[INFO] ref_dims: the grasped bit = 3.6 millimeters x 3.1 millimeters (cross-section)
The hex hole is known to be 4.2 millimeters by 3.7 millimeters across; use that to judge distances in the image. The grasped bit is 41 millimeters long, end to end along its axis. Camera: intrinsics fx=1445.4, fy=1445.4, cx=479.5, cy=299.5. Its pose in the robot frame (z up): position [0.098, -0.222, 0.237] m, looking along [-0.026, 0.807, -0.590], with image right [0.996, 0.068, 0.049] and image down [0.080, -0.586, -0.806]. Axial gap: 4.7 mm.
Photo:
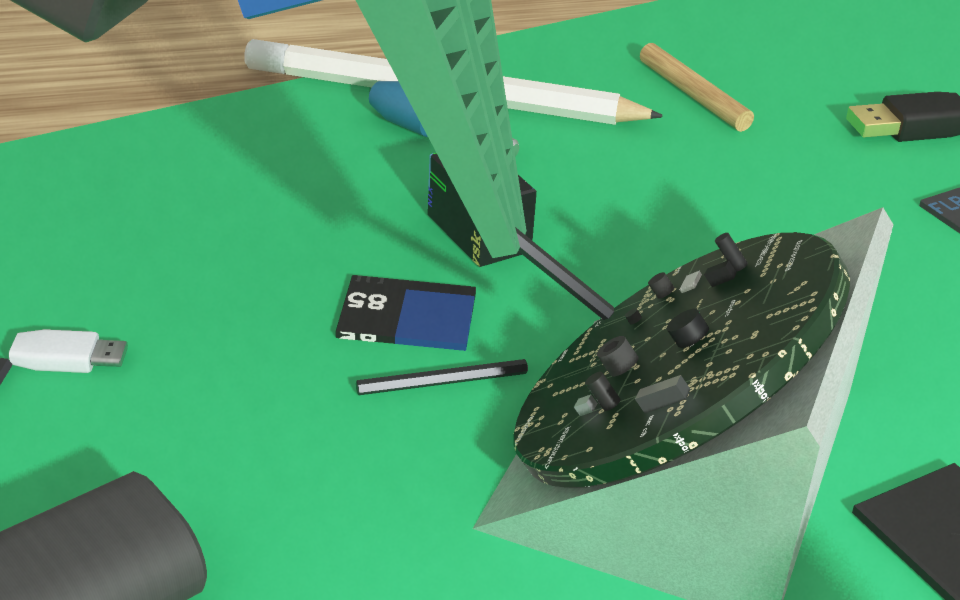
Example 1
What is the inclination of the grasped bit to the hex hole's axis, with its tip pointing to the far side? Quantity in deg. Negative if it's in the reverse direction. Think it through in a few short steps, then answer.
If it were straight, the grasped bit would be seen about 71° from end-on
It's seen about 65° from end-on
Its rear end leans 71 - 65 = 6° to the near side, so its tip points to the far side
Answer: 6
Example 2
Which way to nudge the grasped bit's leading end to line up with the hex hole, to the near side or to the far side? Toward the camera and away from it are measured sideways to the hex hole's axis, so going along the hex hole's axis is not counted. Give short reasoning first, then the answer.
Tip at (609, 314), hex hole at (610, 346)
Gap along the axis ≈ 4.7 mm
Pushed straight in, it lands at (620, 330)
Its miss has a component of 7.3 px to the far side
Scale that way ≈ 1.6 px/mm
Offset = 7.3 / 1.6 = 4.6 mm
Answer: near side
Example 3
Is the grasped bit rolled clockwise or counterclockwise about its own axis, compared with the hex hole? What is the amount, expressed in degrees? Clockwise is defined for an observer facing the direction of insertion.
Unclear from this view: probably between 11° clockwise and 17° counterclockwise. A closer look or another angle would help.
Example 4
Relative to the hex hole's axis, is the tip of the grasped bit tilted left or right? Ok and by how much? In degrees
right, 15°
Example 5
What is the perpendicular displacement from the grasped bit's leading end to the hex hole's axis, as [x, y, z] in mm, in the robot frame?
[-2.1, -5.4, -0.3]
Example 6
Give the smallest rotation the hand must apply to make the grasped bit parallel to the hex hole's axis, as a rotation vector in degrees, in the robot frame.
[-7, 12, -9]
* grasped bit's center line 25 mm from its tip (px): (524, 245)
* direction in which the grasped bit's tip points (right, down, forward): [0.74, 0.58, 0.35]
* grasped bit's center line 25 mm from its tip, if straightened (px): (546, 221)
